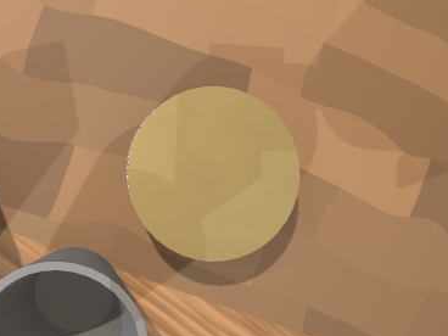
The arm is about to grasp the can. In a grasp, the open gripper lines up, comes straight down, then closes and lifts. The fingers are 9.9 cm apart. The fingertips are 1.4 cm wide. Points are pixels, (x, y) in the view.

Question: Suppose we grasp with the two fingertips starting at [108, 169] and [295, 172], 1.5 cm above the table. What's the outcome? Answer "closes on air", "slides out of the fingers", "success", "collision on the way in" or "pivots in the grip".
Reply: success
